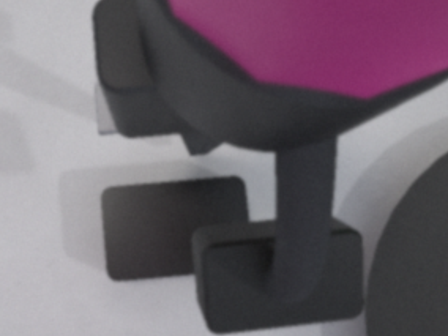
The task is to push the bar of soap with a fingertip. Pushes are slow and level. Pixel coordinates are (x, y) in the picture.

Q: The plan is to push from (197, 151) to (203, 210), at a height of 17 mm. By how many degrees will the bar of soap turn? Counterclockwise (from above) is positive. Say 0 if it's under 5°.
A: -14
